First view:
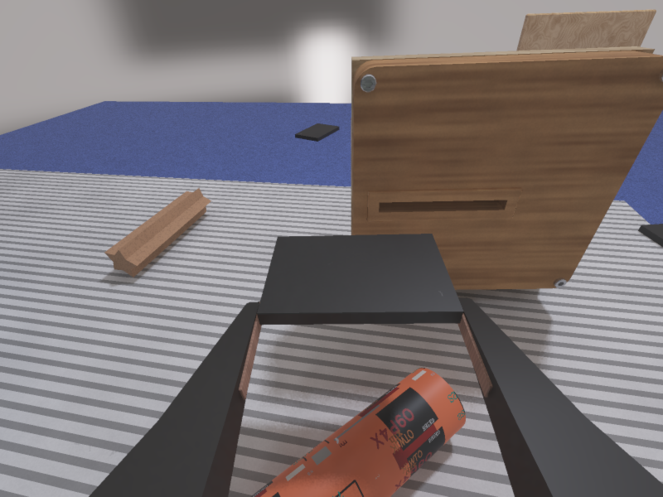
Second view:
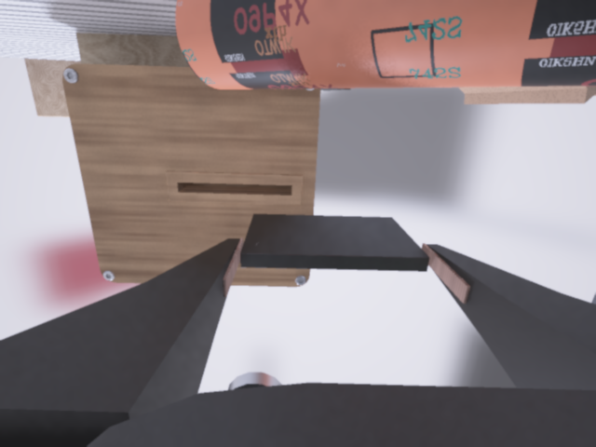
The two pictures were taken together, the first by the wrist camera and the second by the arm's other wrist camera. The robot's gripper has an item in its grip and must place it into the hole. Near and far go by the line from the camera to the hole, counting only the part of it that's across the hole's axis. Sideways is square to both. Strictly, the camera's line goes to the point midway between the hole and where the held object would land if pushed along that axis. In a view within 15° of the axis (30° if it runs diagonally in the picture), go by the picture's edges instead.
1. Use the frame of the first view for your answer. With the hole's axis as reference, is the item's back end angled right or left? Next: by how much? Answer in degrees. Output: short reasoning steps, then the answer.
Leading end at (354, 240)
30 mm back along its center line: (357, 293)
If it were straight, that would be at (357, 293)
The difference has a component of 0.0 px left
At about 3.03 px/mm, that's 0.0 / 3.03 = 0.0 mm
Its back end leans asin(0.0 / 30) = 0° that way
Answer: 0 degrees

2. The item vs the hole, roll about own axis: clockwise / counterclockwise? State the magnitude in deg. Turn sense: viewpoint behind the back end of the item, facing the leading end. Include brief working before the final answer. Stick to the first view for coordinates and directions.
Across its leading end, its midline runs from (278, 241) to (431, 238)
Matched to the hole, that would run from (278, 241) to (431, 238)
So it's rolled about 0°
Answer: 0 degrees

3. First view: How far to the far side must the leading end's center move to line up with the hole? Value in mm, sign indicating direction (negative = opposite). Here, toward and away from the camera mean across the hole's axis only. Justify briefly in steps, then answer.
The first view: leading end at (354, 240), hole at (442, 206)
The second view: leading end at (322, 220), hole at (234, 189)
Let g be the gap along the axis, d the offset away from the first view's camera, and s the offset to the right in the first view
s ≈ -40.0 mm
In the first view it looks -3.4 mm out along the axis: 0.56 g + 0.81 d + 0.18 s = -3.4
In the second view it looks -9.9 mm out along the axis: 0.29 g - 0.58 d + 0.76 s = -9.9
Solving: g = 33.6 mm, d = -18.5 mm
Answer: 18.5
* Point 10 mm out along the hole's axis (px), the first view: (447, 217)
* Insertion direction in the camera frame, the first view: [0.02, -0.60, 0.80]
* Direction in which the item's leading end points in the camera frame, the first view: [0.02, -0.60, 0.80]
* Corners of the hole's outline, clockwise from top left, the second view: (177, 182), (292, 185), (291, 195), (178, 192)
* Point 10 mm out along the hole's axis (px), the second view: (231, 193)
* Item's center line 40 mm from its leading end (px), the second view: (334, 262)
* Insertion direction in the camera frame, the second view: [0.00, -0.35, 0.94]
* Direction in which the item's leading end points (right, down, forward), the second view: [0.00, -0.35, 0.94]
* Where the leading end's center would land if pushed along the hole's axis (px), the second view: (316, 199)
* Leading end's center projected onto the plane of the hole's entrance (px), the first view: (351, 199)

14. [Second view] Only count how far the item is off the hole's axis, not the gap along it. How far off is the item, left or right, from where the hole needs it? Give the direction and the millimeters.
43.7 mm right

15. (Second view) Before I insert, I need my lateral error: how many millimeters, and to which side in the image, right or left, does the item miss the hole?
43.7 mm, right

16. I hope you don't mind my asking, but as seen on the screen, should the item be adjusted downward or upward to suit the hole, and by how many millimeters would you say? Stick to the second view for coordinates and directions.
Upward, 6.0 mm
